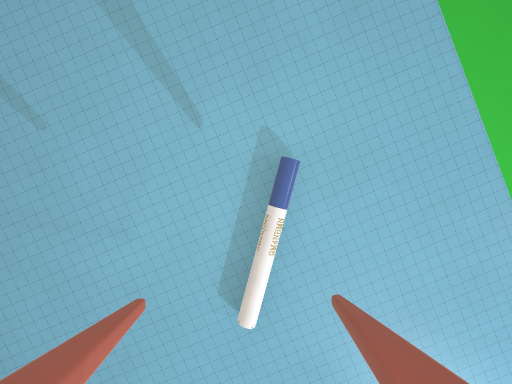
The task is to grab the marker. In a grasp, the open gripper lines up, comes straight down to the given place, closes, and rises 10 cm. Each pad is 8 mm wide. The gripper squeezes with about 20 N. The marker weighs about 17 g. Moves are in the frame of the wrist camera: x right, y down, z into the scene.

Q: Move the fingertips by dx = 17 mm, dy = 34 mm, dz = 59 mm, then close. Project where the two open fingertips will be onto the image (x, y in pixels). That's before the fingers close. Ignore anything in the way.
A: (199, 309) and (328, 307)

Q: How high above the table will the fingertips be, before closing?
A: 6 mm

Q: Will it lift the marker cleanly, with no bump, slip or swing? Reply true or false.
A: true

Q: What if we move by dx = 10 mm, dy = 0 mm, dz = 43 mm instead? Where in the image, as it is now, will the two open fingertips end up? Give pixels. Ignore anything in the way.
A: (186, 276) and (326, 273)

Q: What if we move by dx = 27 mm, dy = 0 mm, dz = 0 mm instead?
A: (191, 304) and (377, 300)
